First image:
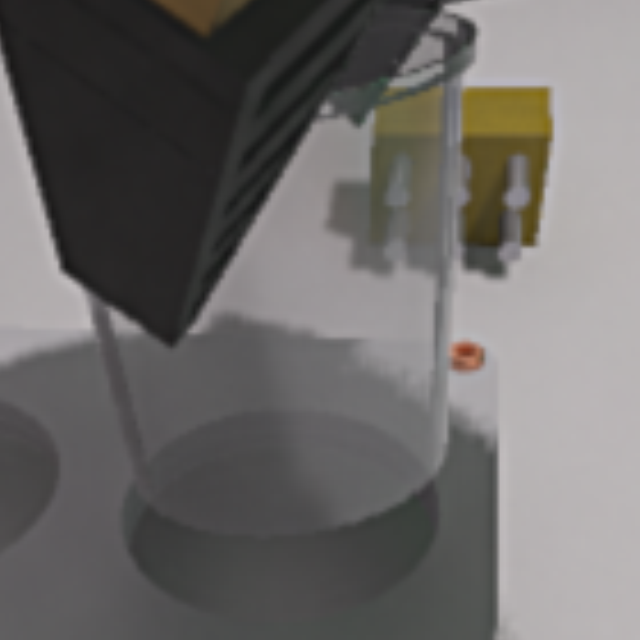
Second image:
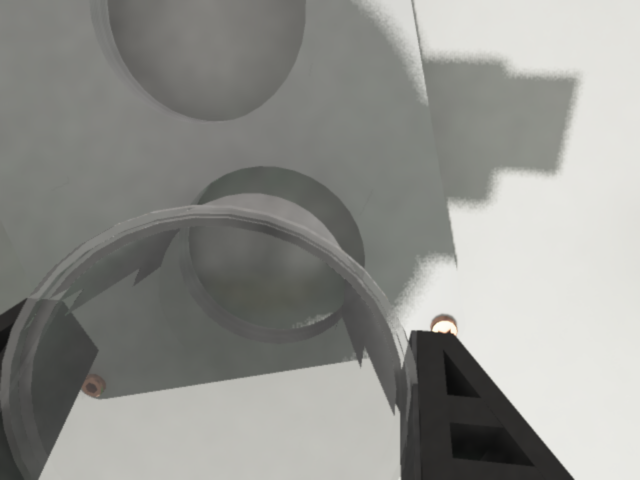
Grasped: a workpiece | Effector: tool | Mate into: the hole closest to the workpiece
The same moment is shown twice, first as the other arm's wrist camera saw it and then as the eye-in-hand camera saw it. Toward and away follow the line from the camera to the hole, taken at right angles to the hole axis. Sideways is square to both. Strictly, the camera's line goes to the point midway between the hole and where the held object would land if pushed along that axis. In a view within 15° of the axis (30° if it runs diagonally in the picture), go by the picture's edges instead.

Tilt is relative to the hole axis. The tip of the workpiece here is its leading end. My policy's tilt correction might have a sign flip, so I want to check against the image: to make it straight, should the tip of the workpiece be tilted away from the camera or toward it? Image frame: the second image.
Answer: The tip should be tilted toward the camera.
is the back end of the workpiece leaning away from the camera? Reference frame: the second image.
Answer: no
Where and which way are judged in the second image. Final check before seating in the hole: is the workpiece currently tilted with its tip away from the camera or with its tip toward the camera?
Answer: It is tilted with its tip 10° away from the camera.
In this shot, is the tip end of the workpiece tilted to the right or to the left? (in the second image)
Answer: It's tilted to the left.
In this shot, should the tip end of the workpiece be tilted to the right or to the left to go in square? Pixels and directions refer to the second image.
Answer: It should be tilted to the right.
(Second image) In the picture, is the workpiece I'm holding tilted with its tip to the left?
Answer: Yes
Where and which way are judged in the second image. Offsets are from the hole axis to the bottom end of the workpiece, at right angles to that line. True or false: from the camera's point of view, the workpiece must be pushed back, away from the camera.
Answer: False
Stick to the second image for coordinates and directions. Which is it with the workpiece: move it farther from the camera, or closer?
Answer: Move it closer to the camera, 2.7 mm.
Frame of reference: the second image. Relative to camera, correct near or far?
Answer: Near
